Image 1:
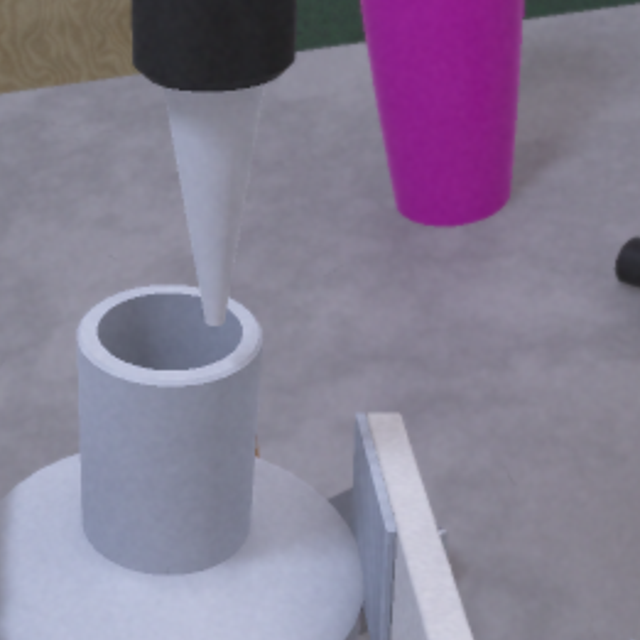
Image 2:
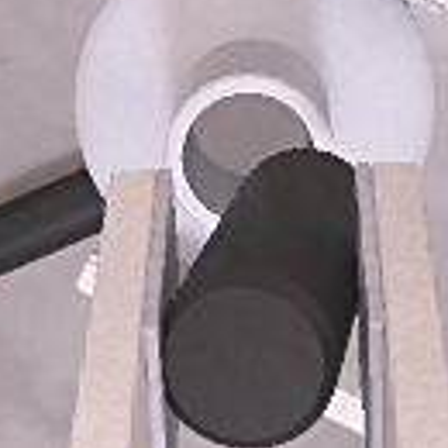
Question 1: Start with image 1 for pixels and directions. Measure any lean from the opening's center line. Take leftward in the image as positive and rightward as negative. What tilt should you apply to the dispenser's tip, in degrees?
2°
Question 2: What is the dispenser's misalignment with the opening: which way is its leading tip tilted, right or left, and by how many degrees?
Right, 2 degrees
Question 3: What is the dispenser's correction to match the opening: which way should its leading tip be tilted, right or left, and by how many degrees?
Left, 2 degrees
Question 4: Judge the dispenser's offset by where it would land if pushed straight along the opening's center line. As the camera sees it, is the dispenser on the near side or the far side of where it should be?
the near side
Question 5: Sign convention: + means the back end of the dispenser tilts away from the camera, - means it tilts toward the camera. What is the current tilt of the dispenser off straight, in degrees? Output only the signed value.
+6
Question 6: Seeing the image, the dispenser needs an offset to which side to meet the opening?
The left
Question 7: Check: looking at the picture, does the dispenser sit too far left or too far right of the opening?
Too far right
